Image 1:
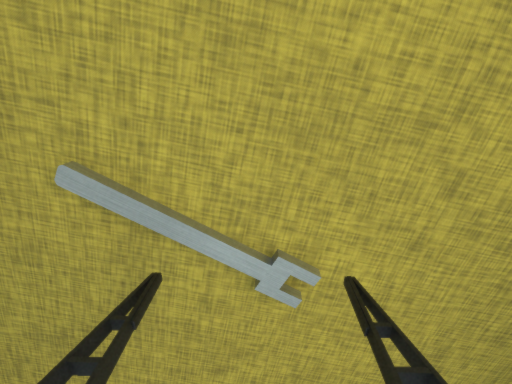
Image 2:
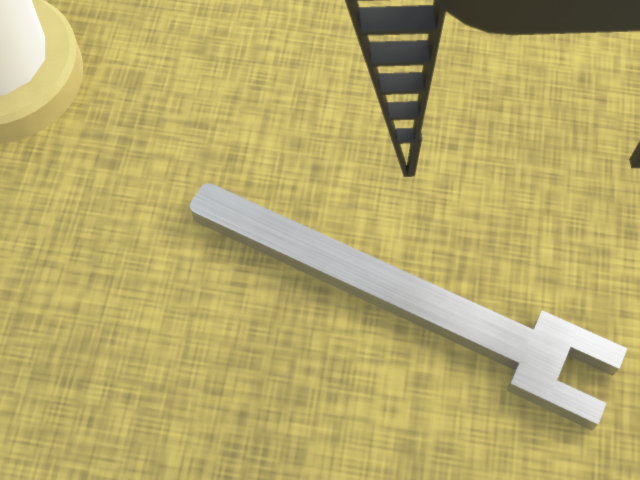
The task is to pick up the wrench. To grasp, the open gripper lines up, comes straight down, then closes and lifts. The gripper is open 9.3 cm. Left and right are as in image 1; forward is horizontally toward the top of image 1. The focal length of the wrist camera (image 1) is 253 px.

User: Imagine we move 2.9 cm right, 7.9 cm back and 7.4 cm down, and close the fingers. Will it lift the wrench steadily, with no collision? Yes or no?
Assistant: No
